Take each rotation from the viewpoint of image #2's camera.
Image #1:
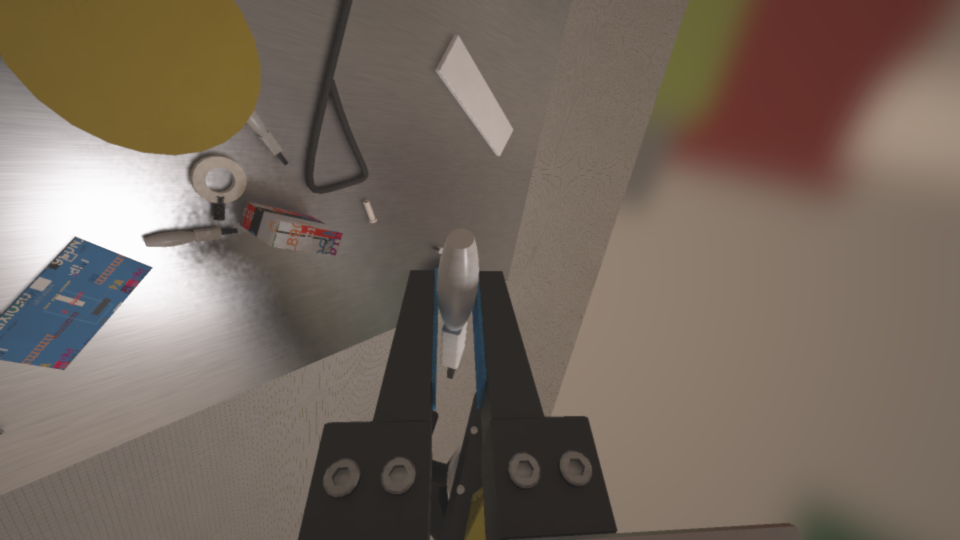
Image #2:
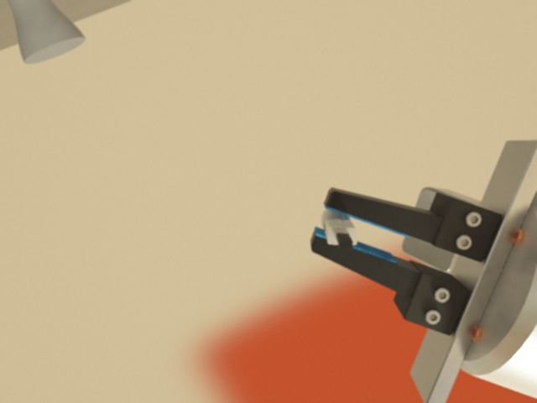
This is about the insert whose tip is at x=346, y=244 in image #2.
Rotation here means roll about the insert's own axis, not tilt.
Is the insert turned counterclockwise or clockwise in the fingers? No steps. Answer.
Counterclockwise
